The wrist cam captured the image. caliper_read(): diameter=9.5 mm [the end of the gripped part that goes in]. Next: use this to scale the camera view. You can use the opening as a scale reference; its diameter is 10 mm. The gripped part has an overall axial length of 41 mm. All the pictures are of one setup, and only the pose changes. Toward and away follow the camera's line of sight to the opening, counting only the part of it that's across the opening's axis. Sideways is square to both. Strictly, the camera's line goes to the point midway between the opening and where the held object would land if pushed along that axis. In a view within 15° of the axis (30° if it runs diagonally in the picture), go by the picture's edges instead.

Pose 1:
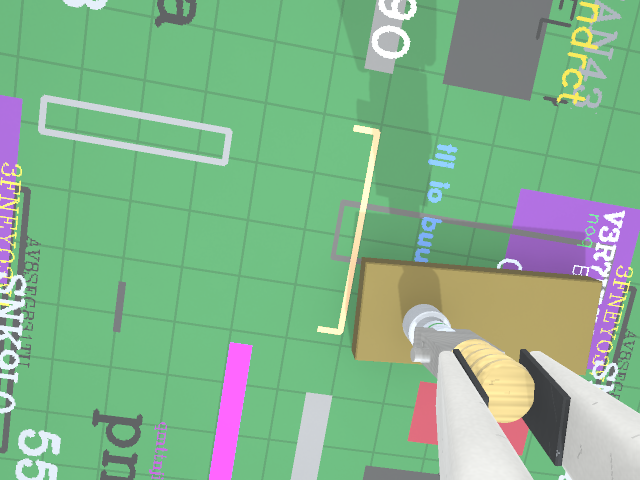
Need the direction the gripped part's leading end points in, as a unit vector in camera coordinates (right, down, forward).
[-0.15, -0.11, 0.98]

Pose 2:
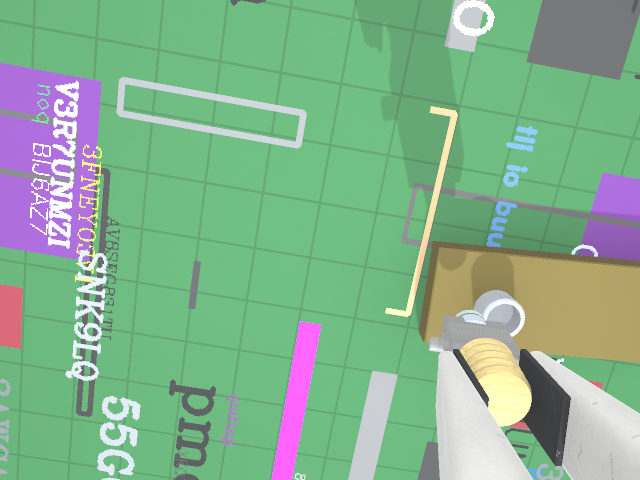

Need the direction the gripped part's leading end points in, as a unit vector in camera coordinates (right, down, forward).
[0.13, -0.22, 0.97]

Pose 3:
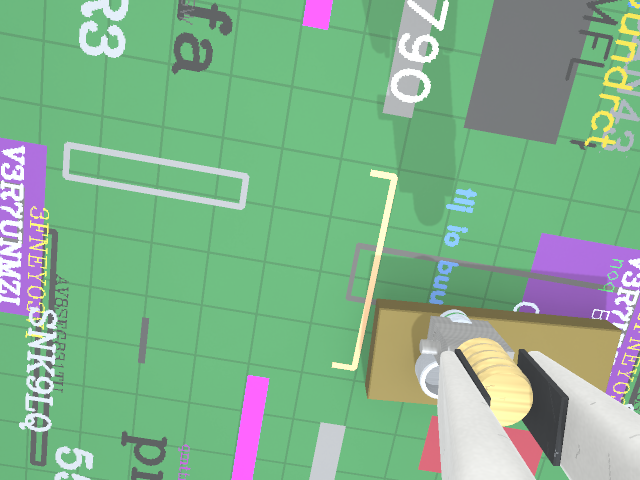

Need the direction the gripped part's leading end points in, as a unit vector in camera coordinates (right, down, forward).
[0.00, -0.23, 0.97]

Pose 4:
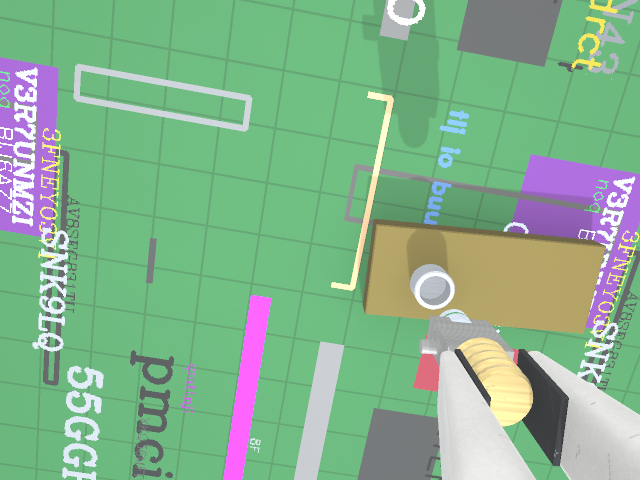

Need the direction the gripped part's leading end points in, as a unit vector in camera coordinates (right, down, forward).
[0.00, -0.23, 0.97]

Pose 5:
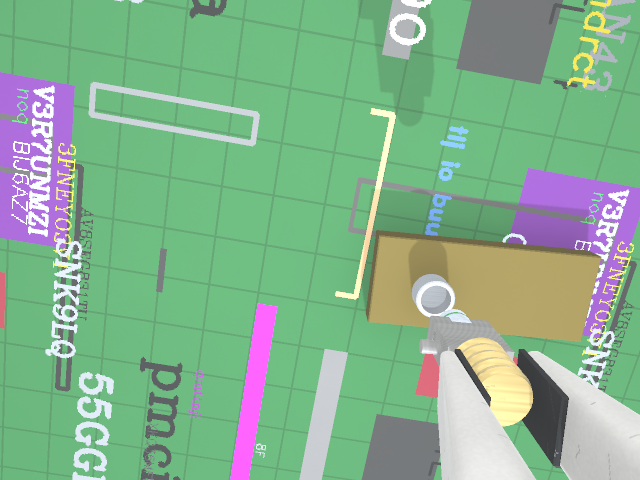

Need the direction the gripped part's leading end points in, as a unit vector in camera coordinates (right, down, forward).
[0.00, -0.23, 0.97]

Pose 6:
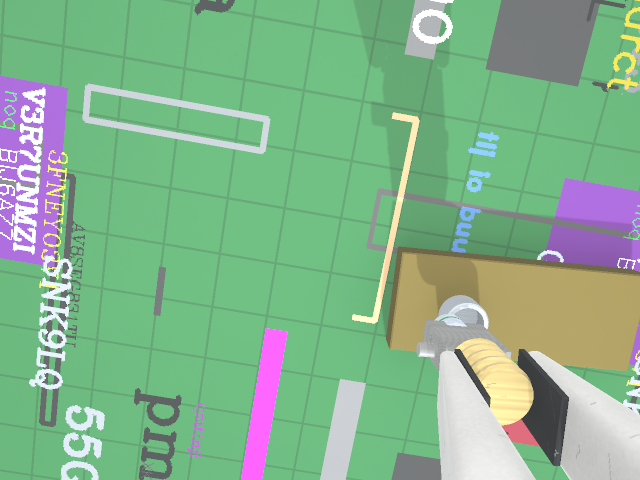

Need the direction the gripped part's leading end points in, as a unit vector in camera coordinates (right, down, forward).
[-0.04, -0.18, 0.98]

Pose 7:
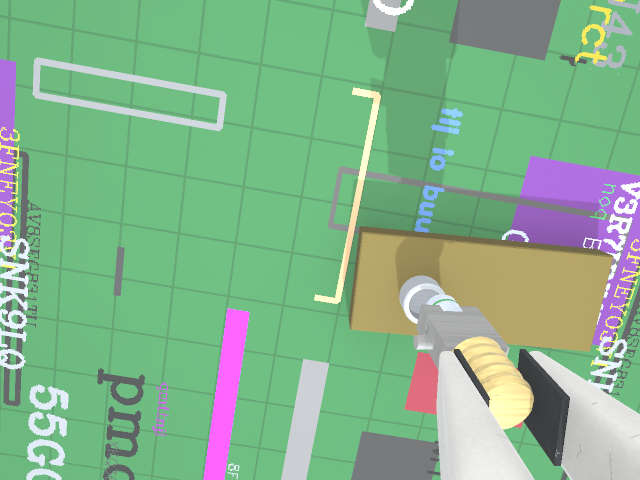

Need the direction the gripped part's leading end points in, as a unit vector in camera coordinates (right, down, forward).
[-0.11, -0.39, 0.91]

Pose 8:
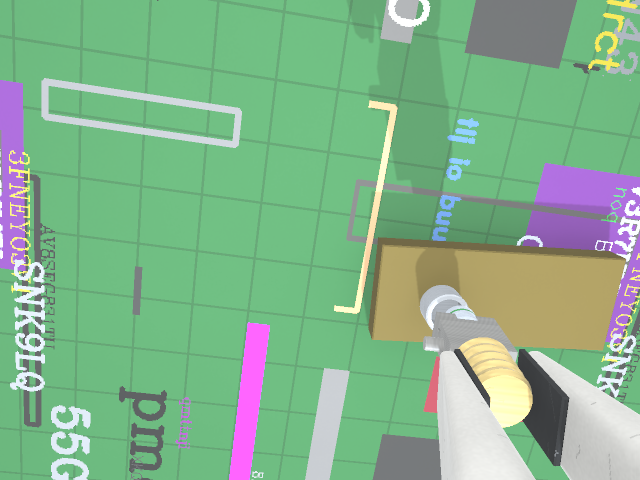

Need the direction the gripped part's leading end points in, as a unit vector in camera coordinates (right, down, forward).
[0.05, -0.27, 0.96]
